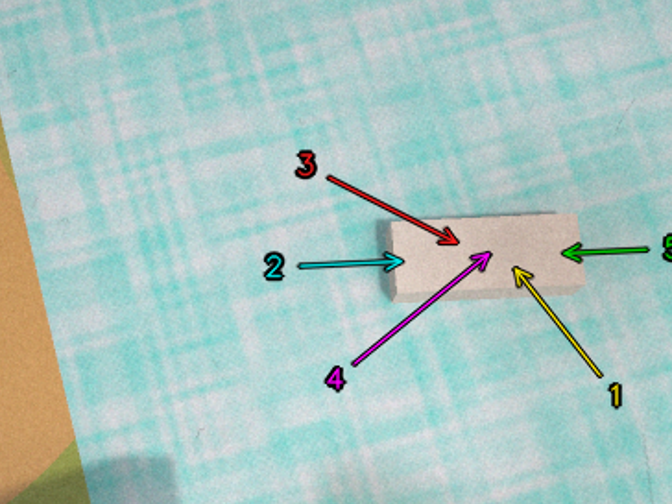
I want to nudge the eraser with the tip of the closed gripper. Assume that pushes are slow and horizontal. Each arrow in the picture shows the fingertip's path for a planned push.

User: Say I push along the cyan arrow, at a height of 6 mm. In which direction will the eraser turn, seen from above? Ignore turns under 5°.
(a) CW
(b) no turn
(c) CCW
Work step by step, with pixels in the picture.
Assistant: The push goes from (300, 266) to (401, 261).
In the picture, it goes mostly right.
The center of mass is at (482, 258).
The push's line passes through the center of mass.
Pushing right, through the center of mass, slides it with almost no turn.
Answer: b
